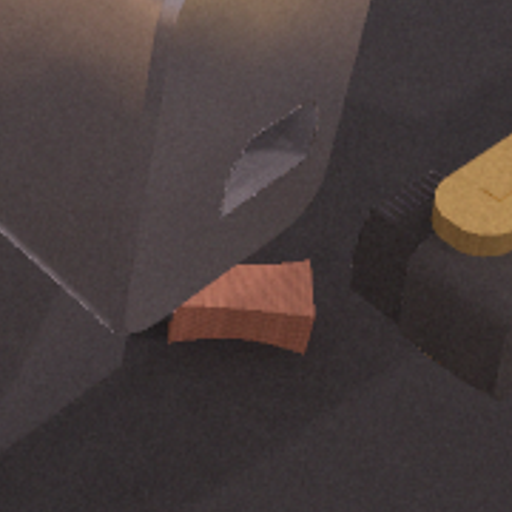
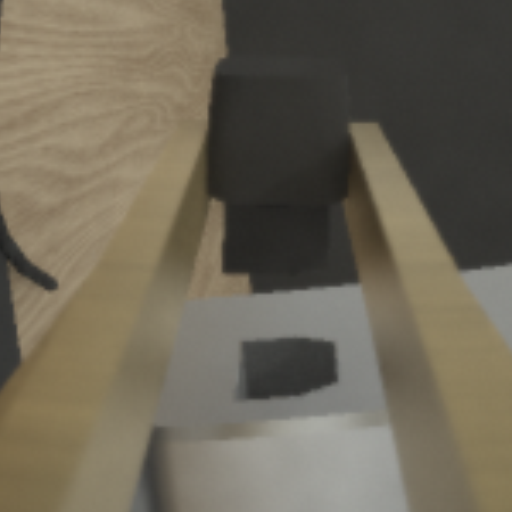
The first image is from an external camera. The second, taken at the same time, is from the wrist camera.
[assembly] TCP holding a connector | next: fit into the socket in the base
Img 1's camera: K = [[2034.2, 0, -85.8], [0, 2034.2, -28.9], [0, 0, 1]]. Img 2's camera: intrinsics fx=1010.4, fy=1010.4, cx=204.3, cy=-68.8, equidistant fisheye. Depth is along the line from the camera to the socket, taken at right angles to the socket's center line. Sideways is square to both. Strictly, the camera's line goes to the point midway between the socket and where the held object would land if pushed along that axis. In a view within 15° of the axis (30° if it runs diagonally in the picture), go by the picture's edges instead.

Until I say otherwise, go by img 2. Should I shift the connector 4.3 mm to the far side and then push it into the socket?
Not yet. Swing the connector's back end 7 deg left and 3 deg to the near side, pivoting on its leading end. Then make that move, and slide it straight in.
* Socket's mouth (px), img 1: (272,153)
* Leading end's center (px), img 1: (398,222)
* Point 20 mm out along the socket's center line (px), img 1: (374,233)
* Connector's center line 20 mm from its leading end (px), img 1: (505,299)
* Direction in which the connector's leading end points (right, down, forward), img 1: [-0.60, -0.47, 0.65]
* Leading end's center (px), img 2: (275,253)
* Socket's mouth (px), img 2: (287,366)
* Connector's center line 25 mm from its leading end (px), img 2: (279,84)
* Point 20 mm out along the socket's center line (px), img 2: (275,249)
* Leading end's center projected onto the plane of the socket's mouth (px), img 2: (288,379)
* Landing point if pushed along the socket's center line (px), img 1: (291,139)

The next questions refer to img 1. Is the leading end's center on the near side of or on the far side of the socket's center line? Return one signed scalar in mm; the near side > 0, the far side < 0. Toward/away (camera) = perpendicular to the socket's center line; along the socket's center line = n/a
-2.6

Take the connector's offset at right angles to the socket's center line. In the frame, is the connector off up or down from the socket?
up

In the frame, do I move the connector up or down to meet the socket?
down
